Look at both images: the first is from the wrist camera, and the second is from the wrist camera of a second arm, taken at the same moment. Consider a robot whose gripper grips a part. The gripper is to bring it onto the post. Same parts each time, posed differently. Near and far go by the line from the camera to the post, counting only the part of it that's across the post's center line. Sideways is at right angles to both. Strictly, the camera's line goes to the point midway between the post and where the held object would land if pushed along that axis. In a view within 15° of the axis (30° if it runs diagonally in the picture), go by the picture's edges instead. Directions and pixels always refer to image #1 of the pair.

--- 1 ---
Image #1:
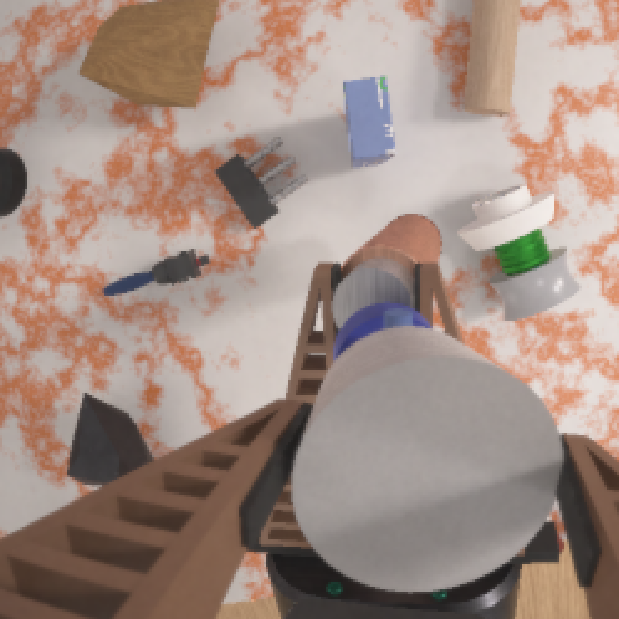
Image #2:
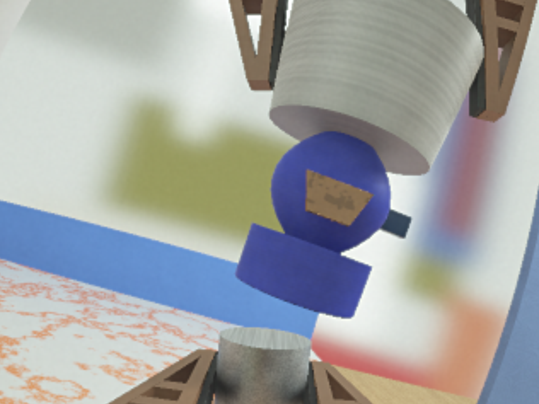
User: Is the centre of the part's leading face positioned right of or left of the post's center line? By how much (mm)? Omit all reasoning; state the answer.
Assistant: Right, 7.8 mm
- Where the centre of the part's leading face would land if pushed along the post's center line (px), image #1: (390, 339)

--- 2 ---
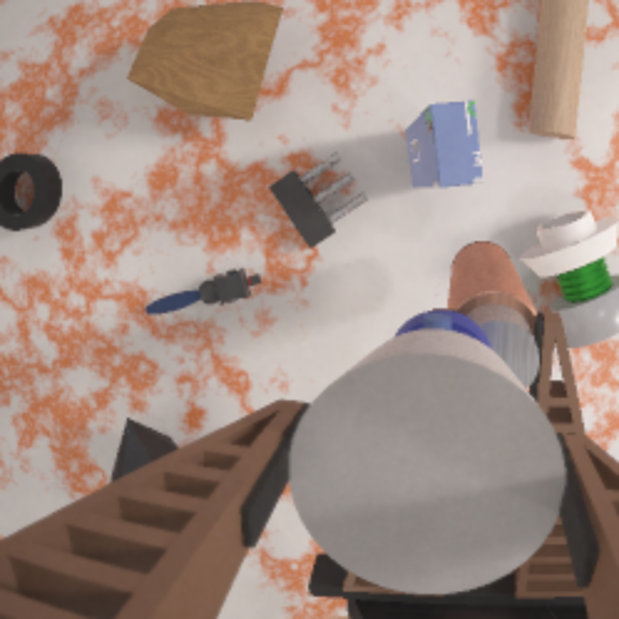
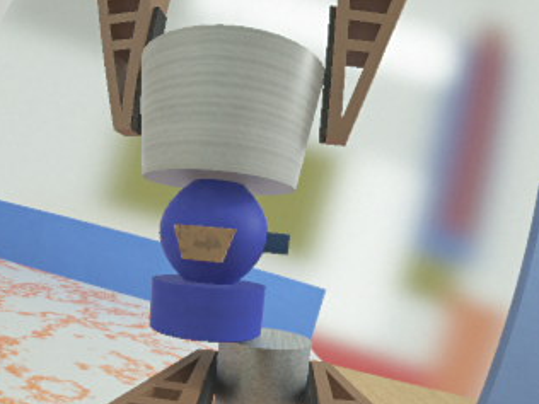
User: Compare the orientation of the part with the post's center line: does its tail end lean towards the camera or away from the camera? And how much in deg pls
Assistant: 0 degrees
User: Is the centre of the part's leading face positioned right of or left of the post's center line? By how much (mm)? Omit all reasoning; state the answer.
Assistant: Left, 13.5 mm
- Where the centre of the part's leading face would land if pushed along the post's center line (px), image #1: (440, 359)

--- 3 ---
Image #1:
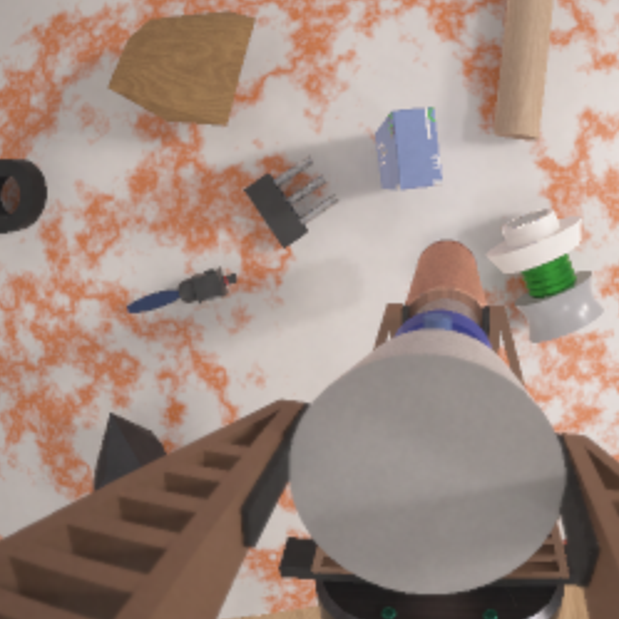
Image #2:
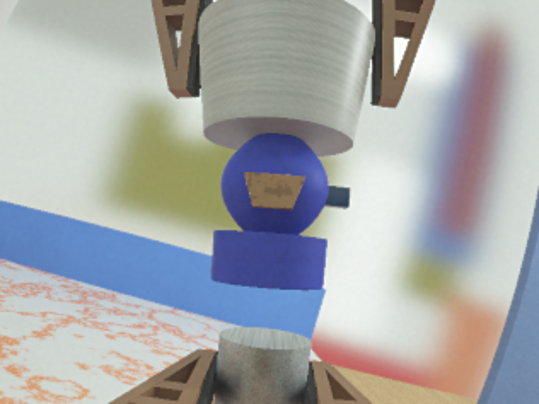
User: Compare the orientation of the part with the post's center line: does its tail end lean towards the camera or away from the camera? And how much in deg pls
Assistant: 0 degrees
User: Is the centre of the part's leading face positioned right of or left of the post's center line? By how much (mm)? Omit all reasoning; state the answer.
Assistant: Left, 1.0 mm
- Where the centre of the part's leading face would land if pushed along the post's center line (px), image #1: (441, 345)

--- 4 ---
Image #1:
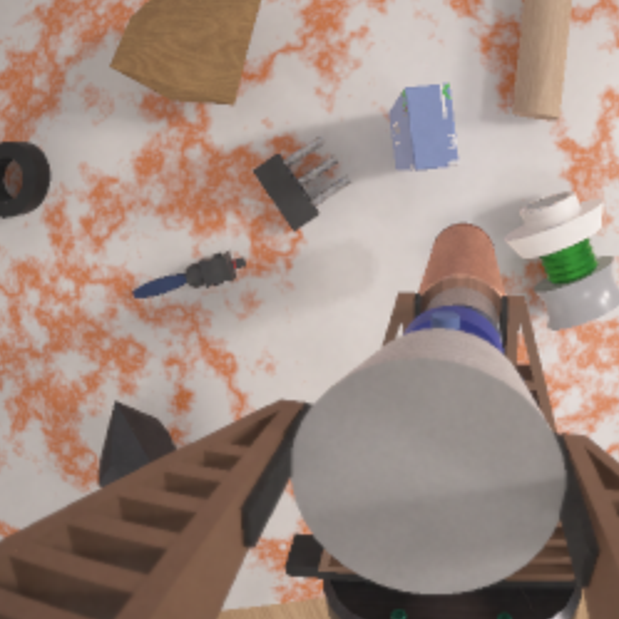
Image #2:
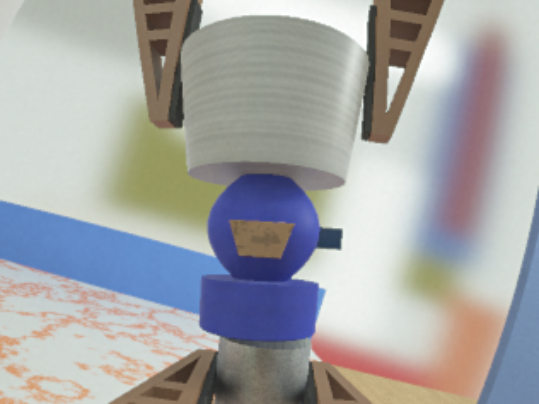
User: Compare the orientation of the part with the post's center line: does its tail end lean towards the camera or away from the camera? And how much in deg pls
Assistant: 0 degrees
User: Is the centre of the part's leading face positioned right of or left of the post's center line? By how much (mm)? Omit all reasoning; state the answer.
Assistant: Left, 2.0 mm
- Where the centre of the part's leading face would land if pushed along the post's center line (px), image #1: (451, 353)

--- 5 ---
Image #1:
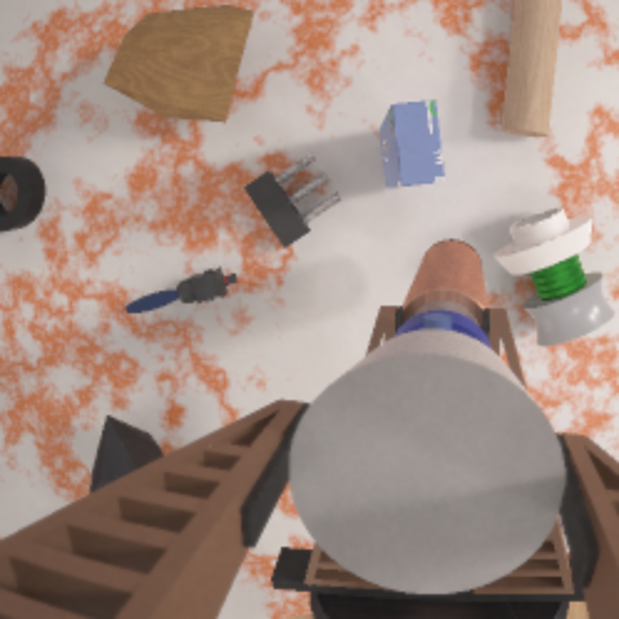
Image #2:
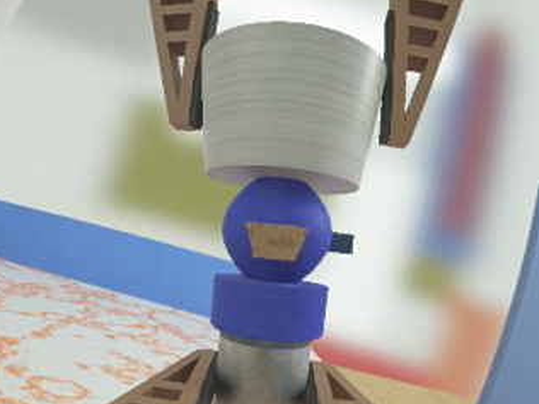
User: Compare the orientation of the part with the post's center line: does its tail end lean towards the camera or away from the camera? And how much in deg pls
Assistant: 0 degrees
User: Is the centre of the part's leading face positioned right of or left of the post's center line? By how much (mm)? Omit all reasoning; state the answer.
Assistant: 0.0 mm
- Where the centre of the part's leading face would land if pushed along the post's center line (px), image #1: (440, 357)
